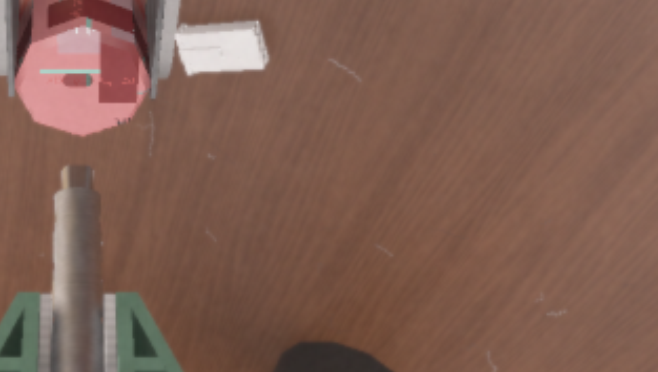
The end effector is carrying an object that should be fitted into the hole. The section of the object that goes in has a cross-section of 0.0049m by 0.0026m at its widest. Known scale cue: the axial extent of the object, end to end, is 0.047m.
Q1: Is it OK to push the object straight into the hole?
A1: Yes. It's lined up and straight, so guide it straight in.
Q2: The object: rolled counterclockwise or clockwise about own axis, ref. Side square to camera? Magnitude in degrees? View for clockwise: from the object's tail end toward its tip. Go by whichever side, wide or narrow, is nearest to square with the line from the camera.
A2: 0°
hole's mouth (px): (77, 80)
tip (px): (77, 170)
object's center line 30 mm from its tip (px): (77, 326)
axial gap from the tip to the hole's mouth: 22 mm
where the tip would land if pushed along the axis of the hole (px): (77, 80)
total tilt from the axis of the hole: 0°
